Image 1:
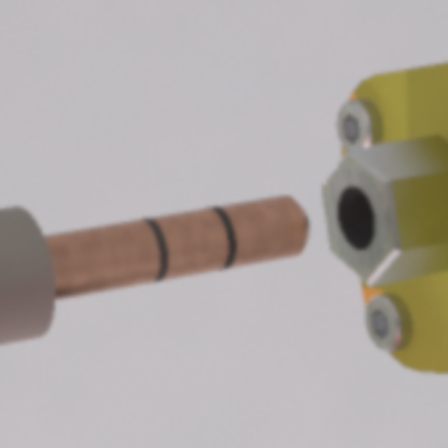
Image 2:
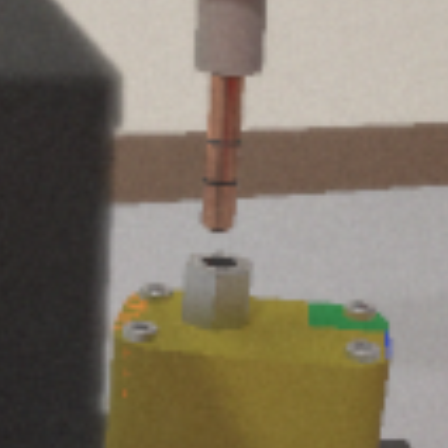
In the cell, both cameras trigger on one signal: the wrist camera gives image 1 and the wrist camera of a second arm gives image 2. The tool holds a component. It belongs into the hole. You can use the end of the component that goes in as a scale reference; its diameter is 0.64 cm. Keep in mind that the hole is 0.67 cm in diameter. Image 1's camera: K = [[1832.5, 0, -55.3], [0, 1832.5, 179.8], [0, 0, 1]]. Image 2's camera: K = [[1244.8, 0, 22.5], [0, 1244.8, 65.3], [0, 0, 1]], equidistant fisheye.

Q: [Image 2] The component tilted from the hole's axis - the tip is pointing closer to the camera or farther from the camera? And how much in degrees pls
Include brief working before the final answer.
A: If it were straight, the component would be seen about 73° from end-on
It's seen about 73° from end-on
Its back end leans 73 - 73 = 0°
So: 0°
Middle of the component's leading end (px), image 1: (297, 224)
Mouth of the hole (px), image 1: (356, 218)
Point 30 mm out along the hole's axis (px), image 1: (91, 265)
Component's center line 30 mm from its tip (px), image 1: (26, 272)
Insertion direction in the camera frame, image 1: [0.92, -0.14, 0.36]
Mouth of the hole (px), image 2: (219, 262)
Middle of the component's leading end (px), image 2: (217, 228)
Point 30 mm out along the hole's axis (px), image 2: (230, 105)
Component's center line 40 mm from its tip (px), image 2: (231, 14)
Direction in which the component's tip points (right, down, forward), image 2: [-0.03, 0.99, 0.17]
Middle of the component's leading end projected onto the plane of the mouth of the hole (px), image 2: (215, 261)
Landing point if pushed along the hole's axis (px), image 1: (351, 214)
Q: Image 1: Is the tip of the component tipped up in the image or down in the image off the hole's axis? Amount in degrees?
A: 0°
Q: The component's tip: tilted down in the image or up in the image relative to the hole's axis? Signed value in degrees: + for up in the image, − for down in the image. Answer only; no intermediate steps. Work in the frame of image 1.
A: 0
